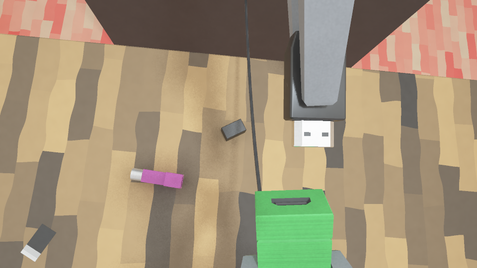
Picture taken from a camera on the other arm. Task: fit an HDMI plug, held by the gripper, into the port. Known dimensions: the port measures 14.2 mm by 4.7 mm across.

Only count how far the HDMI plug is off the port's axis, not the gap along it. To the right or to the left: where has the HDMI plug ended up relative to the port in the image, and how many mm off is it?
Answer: To the right, 7.4 mm
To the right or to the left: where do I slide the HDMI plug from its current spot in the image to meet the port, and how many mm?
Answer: To the left, 7.4 mm
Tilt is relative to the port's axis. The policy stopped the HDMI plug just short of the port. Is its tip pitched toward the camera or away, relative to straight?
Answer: Its tip is pitched toward the camera.
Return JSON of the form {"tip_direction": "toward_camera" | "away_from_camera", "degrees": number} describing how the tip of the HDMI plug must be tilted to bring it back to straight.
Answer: {"tip_direction": "away_from_camera", "degrees": 22}
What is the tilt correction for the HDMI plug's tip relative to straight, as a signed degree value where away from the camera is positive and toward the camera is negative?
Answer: +22°
